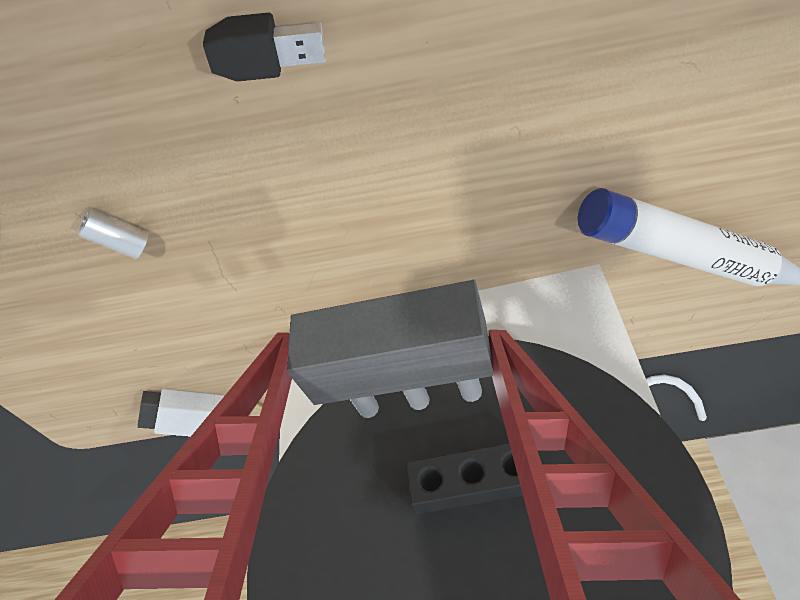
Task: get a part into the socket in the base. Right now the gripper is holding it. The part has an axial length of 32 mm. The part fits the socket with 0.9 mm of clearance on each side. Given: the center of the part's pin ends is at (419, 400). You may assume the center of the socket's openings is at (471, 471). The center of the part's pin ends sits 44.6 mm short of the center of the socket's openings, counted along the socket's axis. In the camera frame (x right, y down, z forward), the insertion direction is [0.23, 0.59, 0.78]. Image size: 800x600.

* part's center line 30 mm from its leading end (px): (384, 330)
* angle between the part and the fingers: 64.9°
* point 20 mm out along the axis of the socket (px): (461, 442)
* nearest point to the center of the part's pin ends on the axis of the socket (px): (445, 398)
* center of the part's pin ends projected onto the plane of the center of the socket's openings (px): (451, 472)
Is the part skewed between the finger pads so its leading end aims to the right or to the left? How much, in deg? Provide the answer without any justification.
right, 14.7°
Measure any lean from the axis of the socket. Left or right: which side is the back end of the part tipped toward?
Left
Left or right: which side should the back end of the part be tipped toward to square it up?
Right
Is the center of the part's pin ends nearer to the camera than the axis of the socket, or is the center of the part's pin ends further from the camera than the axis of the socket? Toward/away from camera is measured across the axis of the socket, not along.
further
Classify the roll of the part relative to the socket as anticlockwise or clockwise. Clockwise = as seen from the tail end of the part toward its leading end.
clockwise
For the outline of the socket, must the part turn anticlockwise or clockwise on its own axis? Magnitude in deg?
anticlockwise, 3.2°
